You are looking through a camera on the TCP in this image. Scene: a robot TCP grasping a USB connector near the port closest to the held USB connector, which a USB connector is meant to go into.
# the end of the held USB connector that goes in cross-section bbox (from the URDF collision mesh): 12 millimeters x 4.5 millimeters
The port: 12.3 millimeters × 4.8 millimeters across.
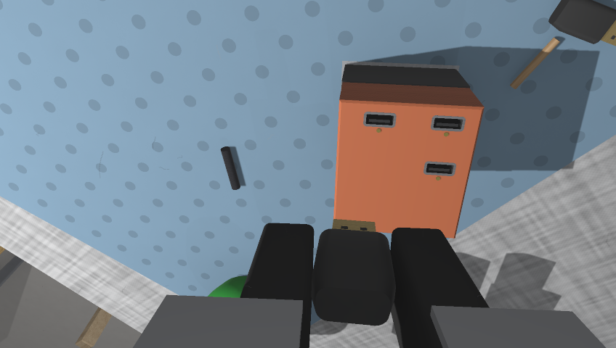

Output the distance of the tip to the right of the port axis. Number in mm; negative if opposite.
-9.7
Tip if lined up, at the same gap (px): (387, 219)

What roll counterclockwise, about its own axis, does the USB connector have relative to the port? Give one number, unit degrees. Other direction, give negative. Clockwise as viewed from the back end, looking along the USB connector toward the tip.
0
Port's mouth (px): (379, 119)

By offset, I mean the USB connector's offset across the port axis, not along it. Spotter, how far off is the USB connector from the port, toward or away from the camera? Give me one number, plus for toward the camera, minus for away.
-2.8 mm
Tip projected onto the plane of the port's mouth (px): (358, 126)
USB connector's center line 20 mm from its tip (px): (353, 261)

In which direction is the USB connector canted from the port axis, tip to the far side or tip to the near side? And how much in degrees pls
11° to the far side

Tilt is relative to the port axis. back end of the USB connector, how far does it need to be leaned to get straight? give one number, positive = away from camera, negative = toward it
+11°
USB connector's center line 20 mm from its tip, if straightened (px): (351, 274)
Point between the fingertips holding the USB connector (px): (350, 262)
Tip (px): (353, 227)
